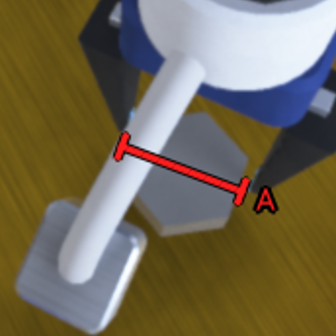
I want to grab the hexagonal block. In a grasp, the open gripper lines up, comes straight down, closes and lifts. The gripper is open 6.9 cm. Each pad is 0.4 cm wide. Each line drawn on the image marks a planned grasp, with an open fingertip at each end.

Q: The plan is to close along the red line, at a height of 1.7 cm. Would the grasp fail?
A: No
